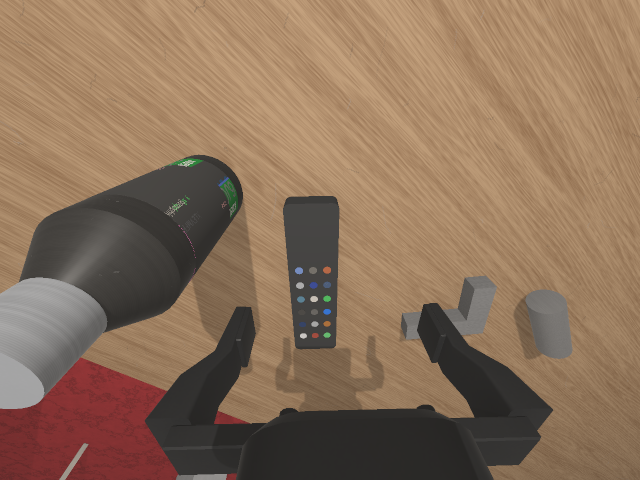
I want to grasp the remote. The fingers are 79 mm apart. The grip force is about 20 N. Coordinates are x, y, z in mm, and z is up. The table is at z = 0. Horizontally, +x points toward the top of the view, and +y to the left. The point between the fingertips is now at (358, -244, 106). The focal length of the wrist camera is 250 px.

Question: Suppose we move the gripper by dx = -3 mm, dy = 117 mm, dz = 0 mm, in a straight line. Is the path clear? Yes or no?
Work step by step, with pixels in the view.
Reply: Path of the gripper's tip: (337, 318) to (89, 327)
Height above the table: 106 mm to 106 mm
After 31 mm, a finger hits the bottle at (167, 309).
Answer: No

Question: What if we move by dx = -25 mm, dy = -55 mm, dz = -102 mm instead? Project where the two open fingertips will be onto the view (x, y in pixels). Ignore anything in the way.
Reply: (343, 252) and (432, 251)

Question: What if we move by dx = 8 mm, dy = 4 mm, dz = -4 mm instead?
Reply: (245, 301) and (412, 298)

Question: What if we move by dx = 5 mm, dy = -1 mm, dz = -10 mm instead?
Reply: (258, 298) and (415, 295)

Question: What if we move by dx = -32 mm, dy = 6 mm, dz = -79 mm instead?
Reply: (271, 275) and (368, 273)
